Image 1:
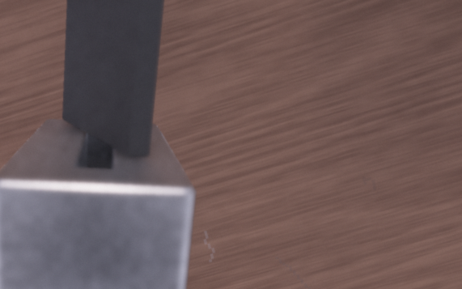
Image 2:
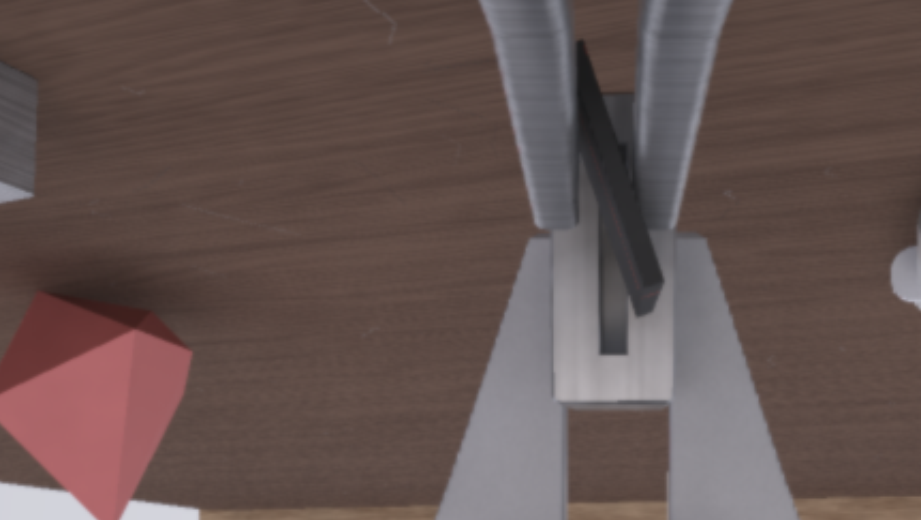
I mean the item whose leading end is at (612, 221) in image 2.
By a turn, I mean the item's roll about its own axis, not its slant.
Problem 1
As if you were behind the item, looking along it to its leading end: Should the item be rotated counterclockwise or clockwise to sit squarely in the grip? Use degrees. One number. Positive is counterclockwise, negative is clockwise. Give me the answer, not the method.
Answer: -19.3
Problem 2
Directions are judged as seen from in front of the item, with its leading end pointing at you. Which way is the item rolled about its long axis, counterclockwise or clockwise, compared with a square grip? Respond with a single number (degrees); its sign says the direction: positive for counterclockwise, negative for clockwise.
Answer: -19.3
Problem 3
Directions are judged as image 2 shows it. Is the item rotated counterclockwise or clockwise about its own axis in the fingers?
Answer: Counterclockwise
